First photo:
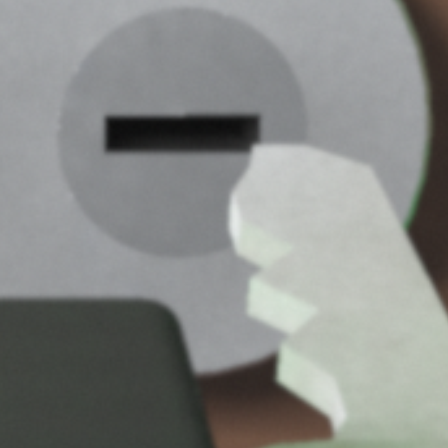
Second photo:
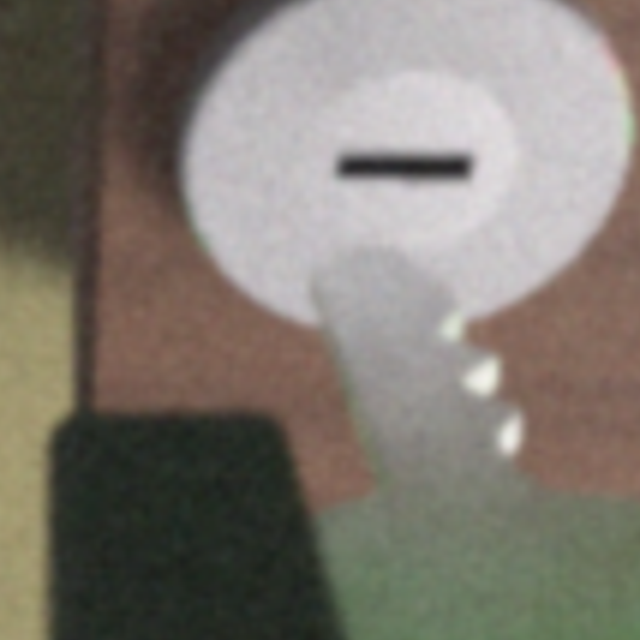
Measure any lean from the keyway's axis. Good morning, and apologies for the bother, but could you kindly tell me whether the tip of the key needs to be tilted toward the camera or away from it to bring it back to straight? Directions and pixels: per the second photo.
Toward

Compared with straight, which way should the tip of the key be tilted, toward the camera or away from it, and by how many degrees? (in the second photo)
Toward the camera, 14°

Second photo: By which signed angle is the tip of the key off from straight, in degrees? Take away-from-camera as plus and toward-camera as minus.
+14°

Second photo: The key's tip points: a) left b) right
a

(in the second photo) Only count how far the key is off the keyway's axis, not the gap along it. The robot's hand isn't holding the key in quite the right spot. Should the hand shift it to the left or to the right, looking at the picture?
It should shift it to the right.

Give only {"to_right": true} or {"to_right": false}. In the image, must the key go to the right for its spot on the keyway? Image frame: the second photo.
{"to_right": true}

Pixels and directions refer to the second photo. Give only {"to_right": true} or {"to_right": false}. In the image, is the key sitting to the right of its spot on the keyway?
{"to_right": false}

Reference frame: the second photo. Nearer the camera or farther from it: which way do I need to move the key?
Farther from it.

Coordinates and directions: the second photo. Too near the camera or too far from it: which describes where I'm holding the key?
Too near the camera.
